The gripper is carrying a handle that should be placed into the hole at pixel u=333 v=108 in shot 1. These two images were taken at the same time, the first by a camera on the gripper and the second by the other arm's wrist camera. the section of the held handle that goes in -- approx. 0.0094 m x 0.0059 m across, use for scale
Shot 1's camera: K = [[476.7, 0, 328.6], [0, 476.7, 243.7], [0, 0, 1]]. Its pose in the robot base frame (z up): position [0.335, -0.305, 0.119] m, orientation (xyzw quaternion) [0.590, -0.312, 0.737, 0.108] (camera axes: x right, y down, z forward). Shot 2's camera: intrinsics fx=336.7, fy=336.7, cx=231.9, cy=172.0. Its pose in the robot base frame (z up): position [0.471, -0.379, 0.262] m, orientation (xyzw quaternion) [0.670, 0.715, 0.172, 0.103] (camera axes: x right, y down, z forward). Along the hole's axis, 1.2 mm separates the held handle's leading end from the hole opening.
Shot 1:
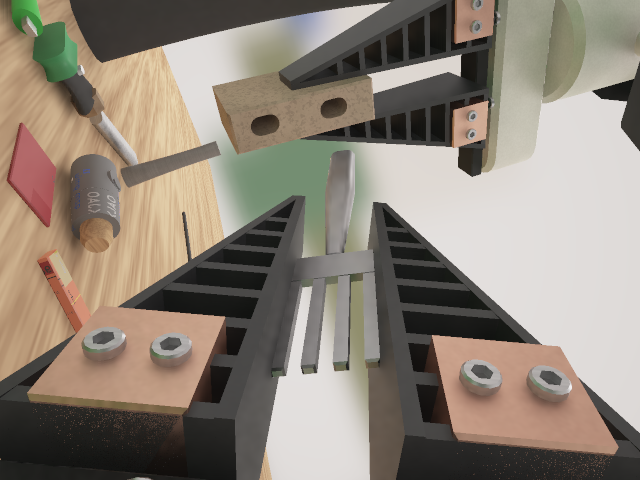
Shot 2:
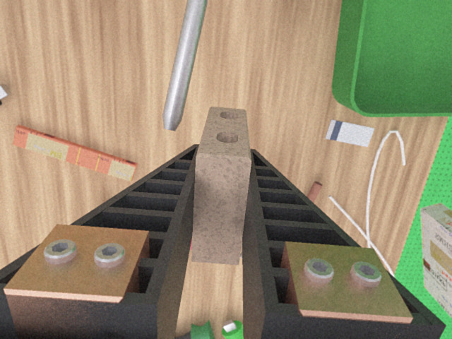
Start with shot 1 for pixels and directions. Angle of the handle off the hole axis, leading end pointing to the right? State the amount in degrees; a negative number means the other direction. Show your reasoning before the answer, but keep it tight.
Leading end at [343, 154]
50 mm back along its center line: [338, 204]
If it were straight, that would be at [400, 213]
The difference has a component of 58.3 px to the left
At about 3.1 px/mm, that's 58.3 / 3.1 = 18.8 mm
Its back end leans asin(18.8 / 50) = 22° that way, so its leading end points to the right
Final answer: 22

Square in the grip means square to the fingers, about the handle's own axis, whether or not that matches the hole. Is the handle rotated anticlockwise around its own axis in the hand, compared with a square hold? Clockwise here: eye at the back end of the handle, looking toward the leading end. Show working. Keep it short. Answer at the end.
Across its leading end, its midline runs from [336, 156] to [350, 153]
Square in the fingers, that would run from [336, 154] to [350, 155]
So it's rolled about 14° anticlockwise
Final answer: Yes

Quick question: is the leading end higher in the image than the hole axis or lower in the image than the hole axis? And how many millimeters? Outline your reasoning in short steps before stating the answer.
Leading end at [343, 154], hole at [333, 108]
Gap along the axis ≈ 1.2 mm
Pushed straight in, it lands at [342, 153]
Its miss has a component of 46.7 px toward the bottom of the picture
Scale that way ≈ 2.55 px/mm
Offset = 46.7 / 2.55 = 18.3 mm
Final answer: 18.3 mm lower

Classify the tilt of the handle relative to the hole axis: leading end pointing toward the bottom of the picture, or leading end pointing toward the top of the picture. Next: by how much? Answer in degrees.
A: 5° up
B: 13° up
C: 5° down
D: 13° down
C

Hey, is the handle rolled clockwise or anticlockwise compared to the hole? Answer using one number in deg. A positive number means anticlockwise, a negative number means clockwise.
1

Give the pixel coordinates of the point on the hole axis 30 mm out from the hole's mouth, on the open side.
[365, 134]

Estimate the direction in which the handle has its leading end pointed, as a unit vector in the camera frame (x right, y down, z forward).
[0.05, -0.46, 0.89]

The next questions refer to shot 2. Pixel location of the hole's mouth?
[227, 137]

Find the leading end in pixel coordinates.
[169, 129]

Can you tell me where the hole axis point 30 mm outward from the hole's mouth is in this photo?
[235, 38]

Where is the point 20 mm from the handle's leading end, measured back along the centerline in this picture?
[183, 67]

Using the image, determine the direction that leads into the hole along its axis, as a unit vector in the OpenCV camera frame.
[-0.09, 0.90, 0.43]

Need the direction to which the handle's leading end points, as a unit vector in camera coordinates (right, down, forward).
[-0.23, 0.97, 0.06]

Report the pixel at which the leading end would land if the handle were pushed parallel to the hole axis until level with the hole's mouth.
[169, 133]
